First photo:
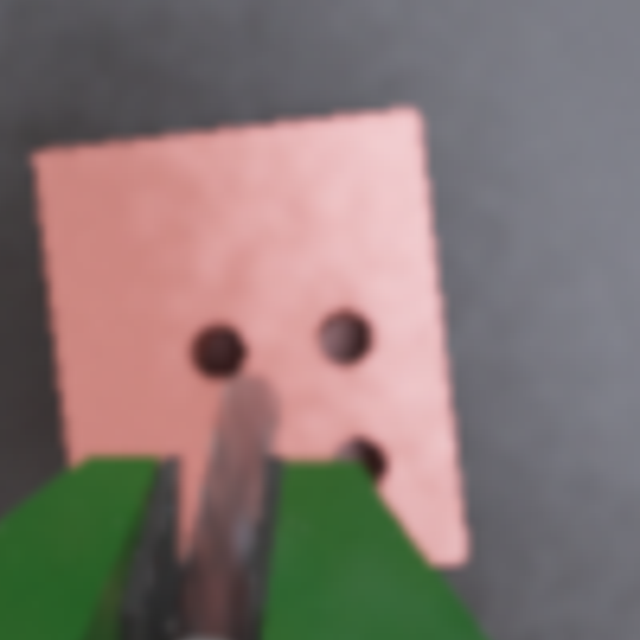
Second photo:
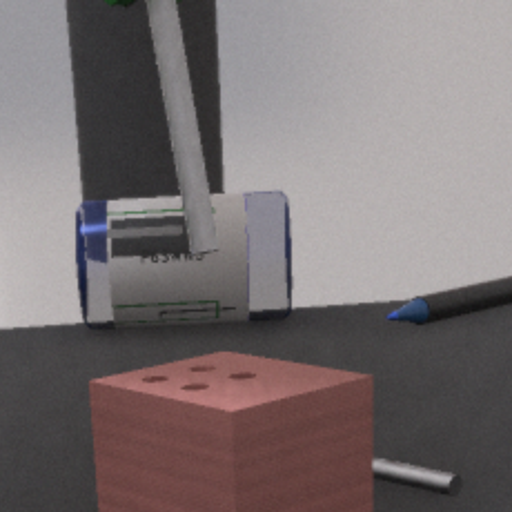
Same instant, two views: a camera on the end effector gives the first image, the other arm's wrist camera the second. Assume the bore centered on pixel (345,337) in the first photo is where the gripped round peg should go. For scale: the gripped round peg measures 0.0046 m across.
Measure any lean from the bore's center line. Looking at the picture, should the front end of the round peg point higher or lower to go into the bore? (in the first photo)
lower
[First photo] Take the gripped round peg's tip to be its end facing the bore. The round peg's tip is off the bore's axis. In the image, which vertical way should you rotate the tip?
Down
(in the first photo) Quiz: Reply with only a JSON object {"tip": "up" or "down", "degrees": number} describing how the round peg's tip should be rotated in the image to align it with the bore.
{"tip": "down", "degrees": 14}
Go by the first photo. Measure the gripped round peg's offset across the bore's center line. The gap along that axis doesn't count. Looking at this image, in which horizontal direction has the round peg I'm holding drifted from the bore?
To the left.
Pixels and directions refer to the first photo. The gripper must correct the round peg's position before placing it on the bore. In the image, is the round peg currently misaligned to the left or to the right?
To the left
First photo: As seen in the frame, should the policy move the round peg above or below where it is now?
Above
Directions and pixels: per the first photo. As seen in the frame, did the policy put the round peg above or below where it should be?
Below
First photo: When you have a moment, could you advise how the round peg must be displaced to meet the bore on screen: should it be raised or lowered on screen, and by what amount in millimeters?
Raised, 6 mm
